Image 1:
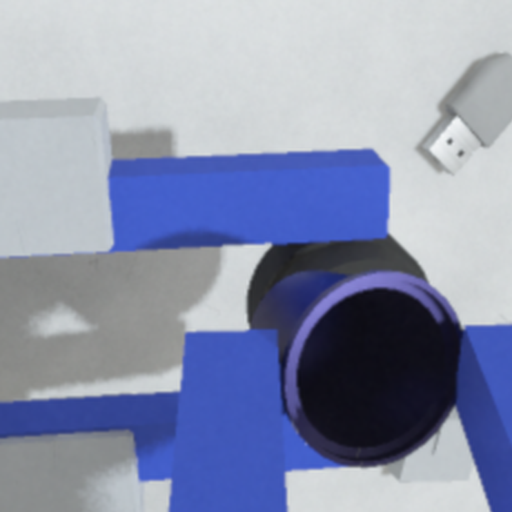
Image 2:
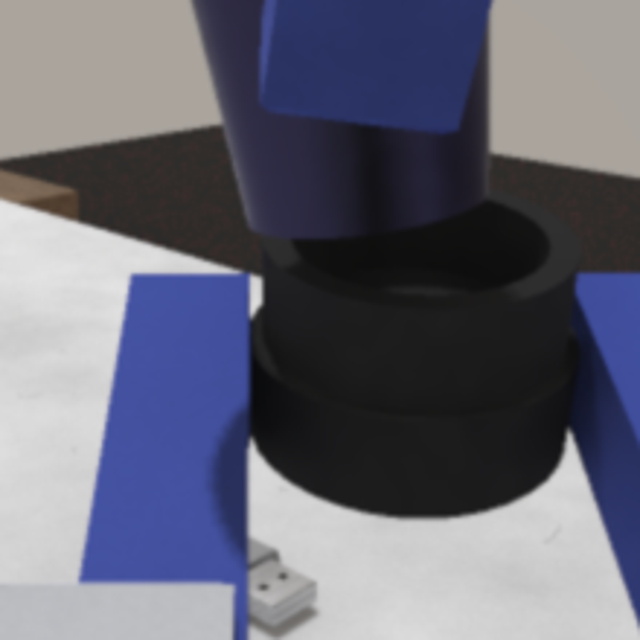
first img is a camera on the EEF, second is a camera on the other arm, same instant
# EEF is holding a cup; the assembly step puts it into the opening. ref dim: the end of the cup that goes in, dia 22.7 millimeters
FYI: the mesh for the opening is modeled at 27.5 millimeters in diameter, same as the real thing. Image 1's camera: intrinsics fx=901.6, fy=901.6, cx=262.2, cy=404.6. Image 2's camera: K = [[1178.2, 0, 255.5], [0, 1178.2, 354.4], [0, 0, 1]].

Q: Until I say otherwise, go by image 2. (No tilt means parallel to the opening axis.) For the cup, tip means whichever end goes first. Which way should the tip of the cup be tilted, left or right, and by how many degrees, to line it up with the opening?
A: Left, 10 degrees

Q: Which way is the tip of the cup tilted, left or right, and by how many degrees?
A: Right, 10 degrees

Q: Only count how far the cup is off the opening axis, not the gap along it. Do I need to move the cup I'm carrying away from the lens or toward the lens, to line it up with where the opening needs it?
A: I need to move it away from the lens.

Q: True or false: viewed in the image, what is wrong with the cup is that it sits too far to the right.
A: False

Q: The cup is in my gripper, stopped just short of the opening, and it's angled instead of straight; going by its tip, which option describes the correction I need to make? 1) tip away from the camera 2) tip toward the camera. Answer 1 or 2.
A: 1

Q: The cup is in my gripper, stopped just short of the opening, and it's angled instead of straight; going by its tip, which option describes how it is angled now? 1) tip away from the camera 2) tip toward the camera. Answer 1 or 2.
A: 2
